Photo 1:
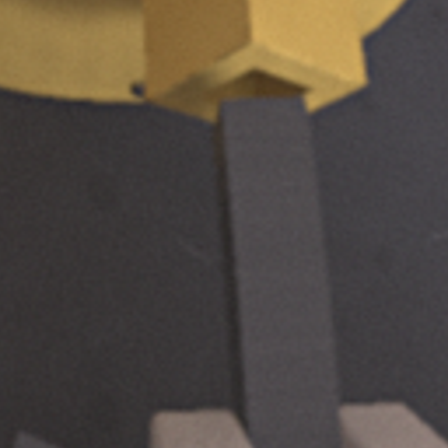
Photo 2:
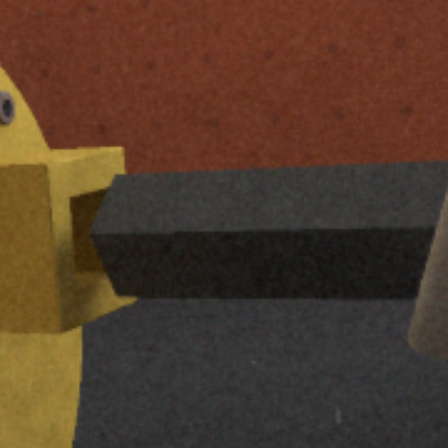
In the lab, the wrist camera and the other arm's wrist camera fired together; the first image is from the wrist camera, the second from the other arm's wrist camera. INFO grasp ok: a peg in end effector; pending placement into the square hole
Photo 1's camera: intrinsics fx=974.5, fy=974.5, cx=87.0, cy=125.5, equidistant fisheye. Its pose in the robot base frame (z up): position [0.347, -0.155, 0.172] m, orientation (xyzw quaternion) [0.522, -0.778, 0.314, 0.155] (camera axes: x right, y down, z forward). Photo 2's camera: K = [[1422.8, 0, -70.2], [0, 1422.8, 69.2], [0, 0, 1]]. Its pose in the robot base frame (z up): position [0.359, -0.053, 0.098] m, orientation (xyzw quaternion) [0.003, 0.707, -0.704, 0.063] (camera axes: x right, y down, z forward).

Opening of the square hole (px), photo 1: [255, 93]
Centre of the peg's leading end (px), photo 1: [257, 114]
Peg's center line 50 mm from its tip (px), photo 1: [285, 422]
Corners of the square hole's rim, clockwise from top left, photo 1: [196, 98], [254, 66], [315, 89], [257, 117]
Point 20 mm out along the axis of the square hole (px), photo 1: [264, 208]
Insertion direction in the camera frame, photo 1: [0.00, -0.92, 0.40]
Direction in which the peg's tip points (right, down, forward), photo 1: [-0.04, -0.93, 0.37]
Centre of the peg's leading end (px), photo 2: [115, 235]
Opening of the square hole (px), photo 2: [94, 235]
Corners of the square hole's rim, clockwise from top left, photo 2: [68, 197], [110, 186], [118, 272], [77, 288]
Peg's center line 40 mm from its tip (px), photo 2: [371, 231]
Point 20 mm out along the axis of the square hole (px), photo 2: [211, 234]
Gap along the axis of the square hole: 3.8 mm
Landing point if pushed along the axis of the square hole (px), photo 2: [94, 236]
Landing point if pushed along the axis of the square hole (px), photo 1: [255, 93]
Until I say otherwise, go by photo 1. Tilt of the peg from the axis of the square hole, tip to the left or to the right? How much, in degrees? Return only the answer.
Left, 2°
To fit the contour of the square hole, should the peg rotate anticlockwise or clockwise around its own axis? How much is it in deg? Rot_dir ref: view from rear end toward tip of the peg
Clockwise, 35°
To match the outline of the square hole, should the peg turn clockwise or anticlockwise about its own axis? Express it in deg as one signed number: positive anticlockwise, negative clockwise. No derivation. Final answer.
-35
